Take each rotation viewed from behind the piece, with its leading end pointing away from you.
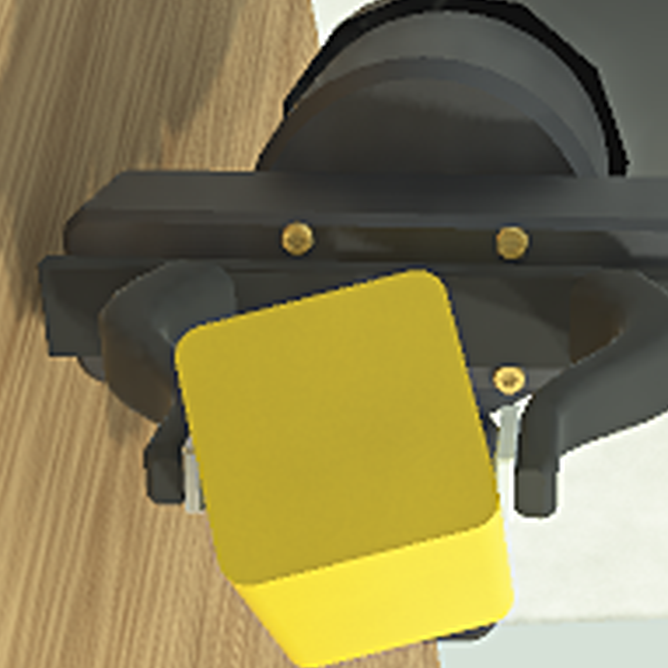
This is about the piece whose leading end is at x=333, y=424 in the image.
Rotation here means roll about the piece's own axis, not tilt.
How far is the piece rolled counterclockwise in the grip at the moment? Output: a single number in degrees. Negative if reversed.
-17
